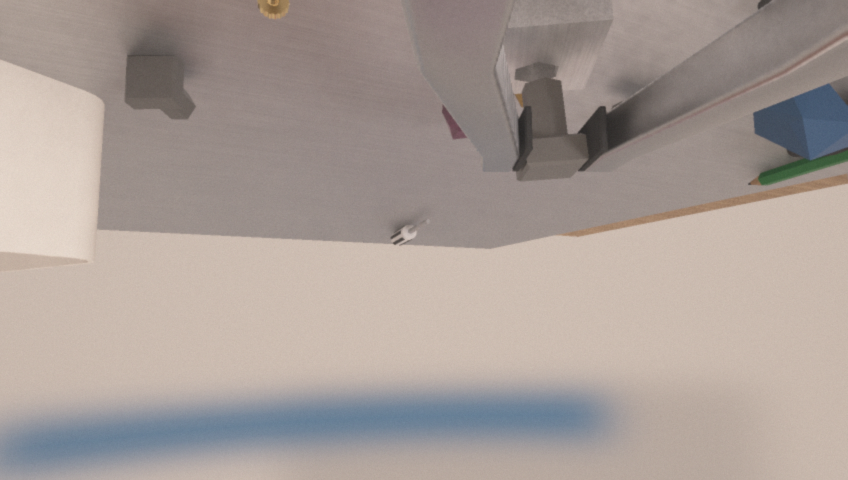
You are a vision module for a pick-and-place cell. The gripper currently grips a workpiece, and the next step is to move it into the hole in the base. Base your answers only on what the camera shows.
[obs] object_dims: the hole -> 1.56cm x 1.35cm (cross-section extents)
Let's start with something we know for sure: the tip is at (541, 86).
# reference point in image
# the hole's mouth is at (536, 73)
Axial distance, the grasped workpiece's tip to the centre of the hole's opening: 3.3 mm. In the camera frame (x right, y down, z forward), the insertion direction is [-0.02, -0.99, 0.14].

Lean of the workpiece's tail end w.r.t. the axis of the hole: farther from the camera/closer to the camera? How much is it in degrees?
0°

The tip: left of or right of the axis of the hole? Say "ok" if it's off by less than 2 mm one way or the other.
ok

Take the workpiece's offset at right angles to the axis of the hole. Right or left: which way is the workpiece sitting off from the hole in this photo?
right

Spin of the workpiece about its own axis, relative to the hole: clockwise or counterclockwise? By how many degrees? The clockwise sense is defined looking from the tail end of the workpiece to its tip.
clockwise, 6°

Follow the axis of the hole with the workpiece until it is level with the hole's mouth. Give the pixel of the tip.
(540, 77)

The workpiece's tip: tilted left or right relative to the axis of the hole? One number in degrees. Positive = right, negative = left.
-3

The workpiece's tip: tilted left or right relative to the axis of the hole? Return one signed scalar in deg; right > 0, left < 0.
-3

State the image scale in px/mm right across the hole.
3.2

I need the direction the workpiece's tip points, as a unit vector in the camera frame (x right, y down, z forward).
[-0.08, -0.98, 0.16]

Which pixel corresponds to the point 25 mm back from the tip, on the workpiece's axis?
(549, 159)

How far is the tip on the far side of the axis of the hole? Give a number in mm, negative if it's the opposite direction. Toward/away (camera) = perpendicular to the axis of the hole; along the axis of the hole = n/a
+3.4

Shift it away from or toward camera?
Toward

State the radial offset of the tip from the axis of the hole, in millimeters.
3.7 mm
